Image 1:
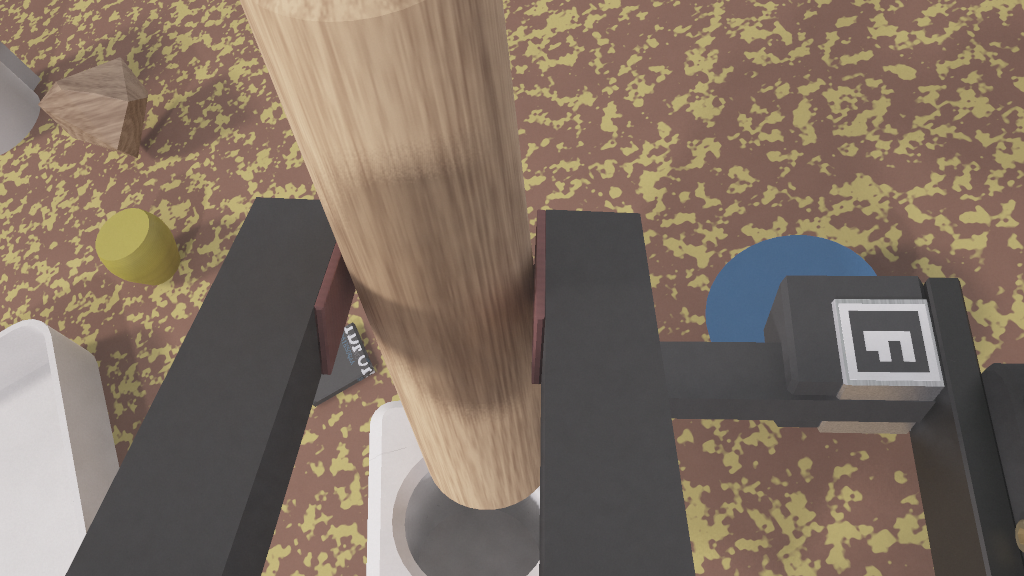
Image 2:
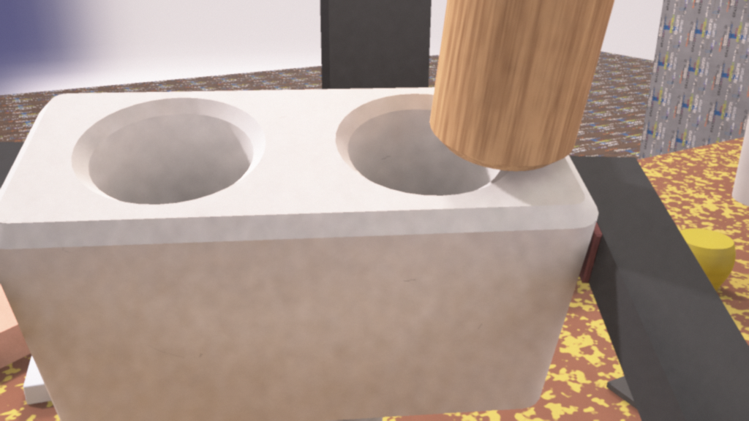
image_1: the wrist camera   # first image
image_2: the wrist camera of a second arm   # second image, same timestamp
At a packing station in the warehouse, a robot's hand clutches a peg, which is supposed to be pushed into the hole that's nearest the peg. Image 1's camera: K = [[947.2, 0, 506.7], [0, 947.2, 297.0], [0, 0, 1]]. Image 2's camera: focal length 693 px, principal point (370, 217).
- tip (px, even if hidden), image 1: (491, 452)
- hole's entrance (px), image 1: (477, 517)
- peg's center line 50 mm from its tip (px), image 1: (448, 284)
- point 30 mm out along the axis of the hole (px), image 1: (473, 448)
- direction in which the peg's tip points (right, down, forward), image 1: [0.09, 0.55, 0.83]
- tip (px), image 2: (499, 141)
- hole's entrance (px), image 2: (426, 139)
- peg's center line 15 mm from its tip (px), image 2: (519, 44)
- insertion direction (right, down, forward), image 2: [-0.04, 0.76, 0.64]
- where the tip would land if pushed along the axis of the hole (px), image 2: (497, 148)
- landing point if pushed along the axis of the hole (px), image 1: (491, 455)

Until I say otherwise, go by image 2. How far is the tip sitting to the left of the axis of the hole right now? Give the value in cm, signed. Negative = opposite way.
-1.1

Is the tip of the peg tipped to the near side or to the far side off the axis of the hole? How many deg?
near side, 6°

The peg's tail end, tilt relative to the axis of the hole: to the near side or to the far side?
far side
